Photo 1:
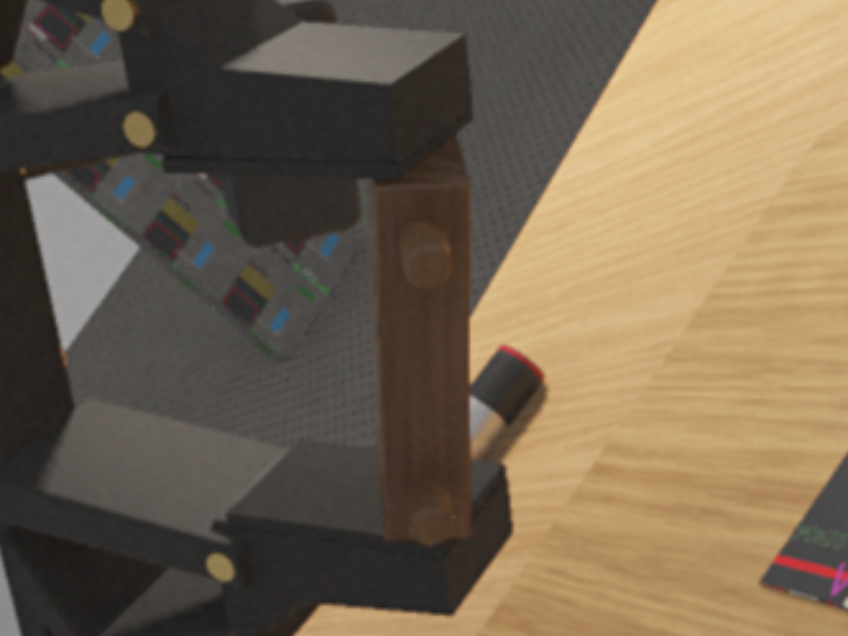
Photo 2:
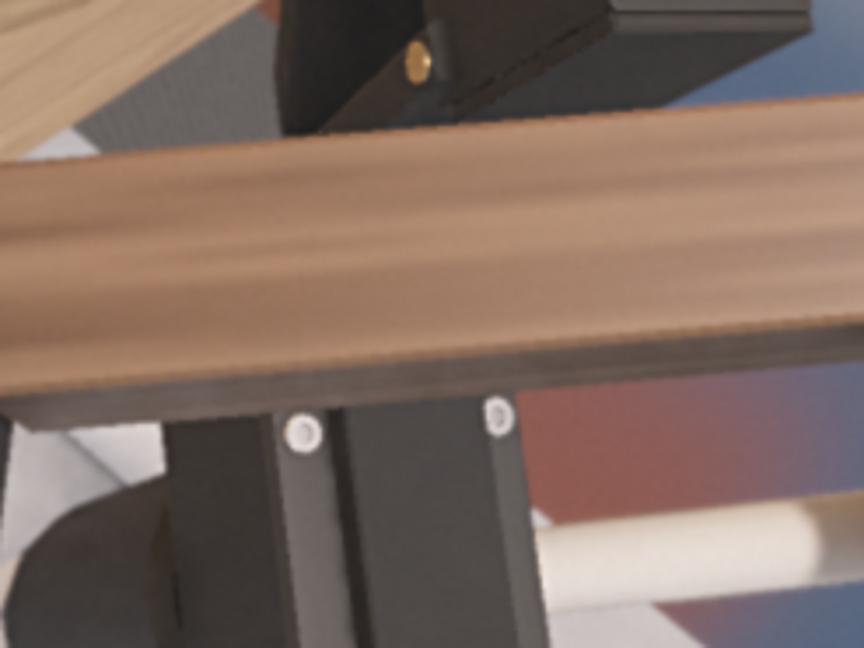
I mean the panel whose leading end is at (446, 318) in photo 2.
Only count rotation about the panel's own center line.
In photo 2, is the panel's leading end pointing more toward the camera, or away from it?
Away
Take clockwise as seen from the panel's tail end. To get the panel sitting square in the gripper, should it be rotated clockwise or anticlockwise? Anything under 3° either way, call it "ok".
Clockwise
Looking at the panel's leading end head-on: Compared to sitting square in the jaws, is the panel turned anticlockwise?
No
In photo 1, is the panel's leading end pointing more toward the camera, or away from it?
Toward
